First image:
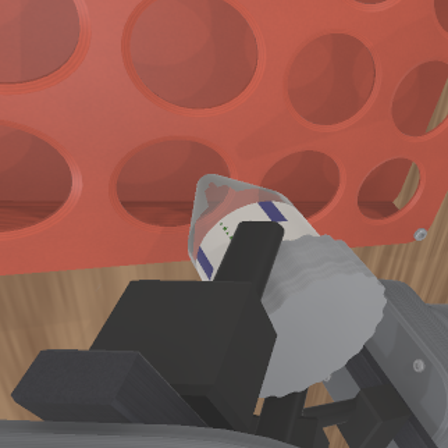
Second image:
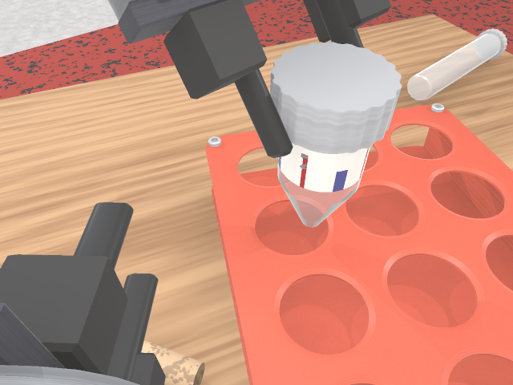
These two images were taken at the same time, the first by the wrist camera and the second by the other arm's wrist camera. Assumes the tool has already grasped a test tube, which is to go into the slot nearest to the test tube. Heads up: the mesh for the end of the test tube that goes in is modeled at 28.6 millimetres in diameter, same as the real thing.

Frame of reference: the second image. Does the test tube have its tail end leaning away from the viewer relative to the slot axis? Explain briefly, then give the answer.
If it were straight, the test tube would be seen about 42° from end-on
It's seen about 39° from end-on
Its tail end leans 42 - 39 = 3° toward the viewer, so its leading end points away from the viewer
Answer: no
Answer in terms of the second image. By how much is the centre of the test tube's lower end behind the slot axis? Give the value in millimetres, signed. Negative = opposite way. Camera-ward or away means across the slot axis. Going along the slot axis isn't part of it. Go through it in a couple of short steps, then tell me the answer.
The second image: leading end at (310, 220), slot at (291, 223)
The first image: leading end at (209, 184), slot at (178, 187)
Let g be the gap along the axis, d the offset away from the second image's camera, and s the offset to the right in the second image
s ≈ 7.5 mm
In the second image it looks 1.8 mm out along the axis: 0.67 g + 0.75 d - 0.03 s = 1.8
In the first image it looks 2.0 mm out along the axis: 0.57 g - 0.59 d - 0.57 s = 2.0
Solving: g = 7.2 mm, d = -3.7 mm
Answer: -3.7
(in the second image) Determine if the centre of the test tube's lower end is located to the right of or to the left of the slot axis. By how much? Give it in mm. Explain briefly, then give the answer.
Leading end at (310, 220), slot at (291, 223)
Gap along the axis ≈ 7.1 mm
Pushed straight in, it lands at (309, 231)
Its miss has a component of 18.4 px to the right
Scale that way ≈ 2.45 px/mm
Offset = 18.4 / 2.45 = 7.5 mm
Answer: right, 7.5 mm
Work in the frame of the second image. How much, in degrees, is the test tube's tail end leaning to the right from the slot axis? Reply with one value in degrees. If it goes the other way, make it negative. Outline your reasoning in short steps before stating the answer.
Leading end at (310, 220)
50 mm back along its center line: (328, 116)
If it were straight, that would be at (321, 110)
The difference has a component of 7.1 px to the right
At about 3.31 px/mm, that's 7.1 / 3.31 = 2.1 mm
Its tail end leans asin(2.1 / 50) = 2° that way, so its leading end points to the left
Answer: +2
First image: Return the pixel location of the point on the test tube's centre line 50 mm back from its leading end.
(288, 294)
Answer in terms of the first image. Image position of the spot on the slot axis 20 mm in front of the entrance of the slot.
(196, 226)
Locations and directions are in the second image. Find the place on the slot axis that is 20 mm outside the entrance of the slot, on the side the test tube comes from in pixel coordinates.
(293, 188)
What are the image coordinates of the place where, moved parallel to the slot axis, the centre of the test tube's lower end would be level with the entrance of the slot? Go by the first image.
(202, 171)
